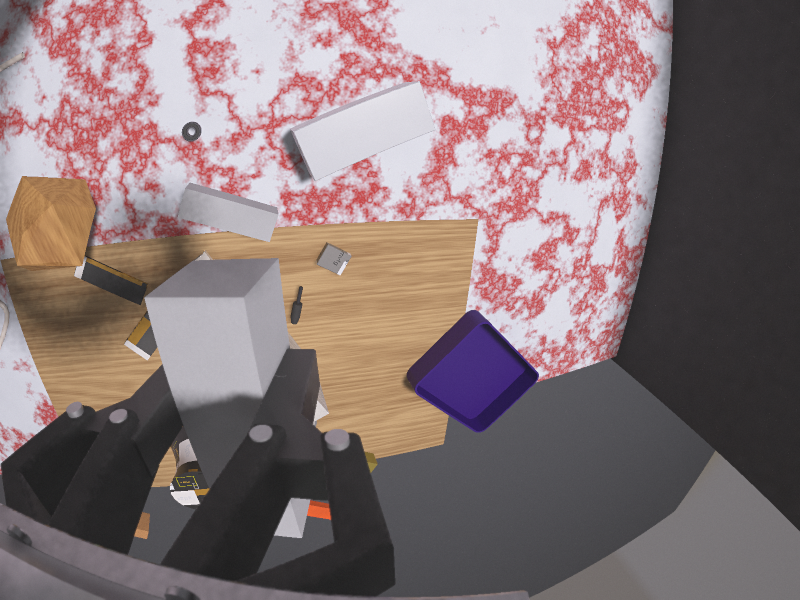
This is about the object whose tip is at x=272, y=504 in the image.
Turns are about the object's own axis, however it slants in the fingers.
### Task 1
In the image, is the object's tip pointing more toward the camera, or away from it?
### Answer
away
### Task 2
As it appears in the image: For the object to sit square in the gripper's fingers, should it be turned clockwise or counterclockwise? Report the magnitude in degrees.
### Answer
0°
